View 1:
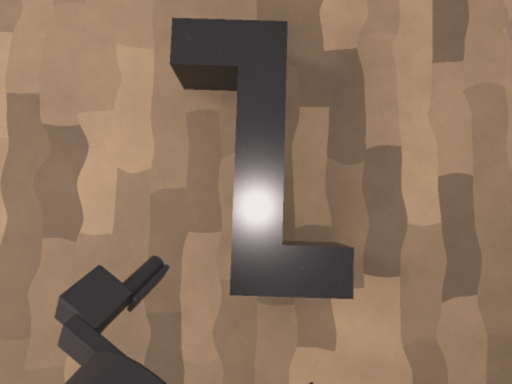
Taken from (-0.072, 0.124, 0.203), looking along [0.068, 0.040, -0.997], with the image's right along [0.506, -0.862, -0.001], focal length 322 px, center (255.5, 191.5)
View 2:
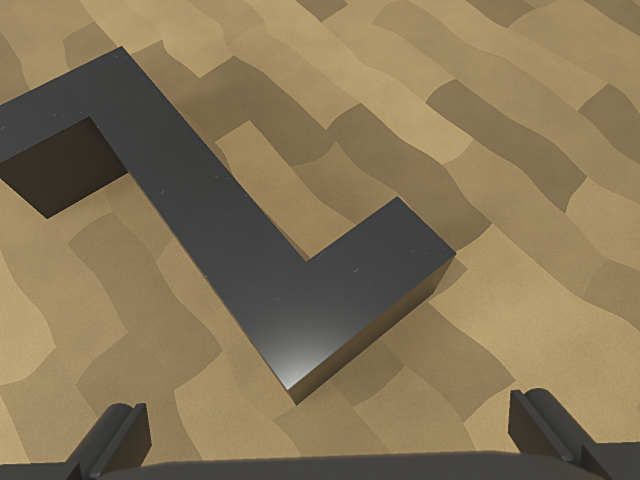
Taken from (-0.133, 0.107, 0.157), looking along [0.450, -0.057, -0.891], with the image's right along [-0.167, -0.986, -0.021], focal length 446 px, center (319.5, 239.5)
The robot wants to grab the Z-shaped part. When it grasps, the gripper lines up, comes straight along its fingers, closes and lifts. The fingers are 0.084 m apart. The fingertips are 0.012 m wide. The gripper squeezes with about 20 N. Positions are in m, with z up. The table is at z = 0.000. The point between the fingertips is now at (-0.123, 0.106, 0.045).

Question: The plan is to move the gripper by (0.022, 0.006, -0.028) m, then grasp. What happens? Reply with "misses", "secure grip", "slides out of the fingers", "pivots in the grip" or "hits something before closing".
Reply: slides out of the fingers
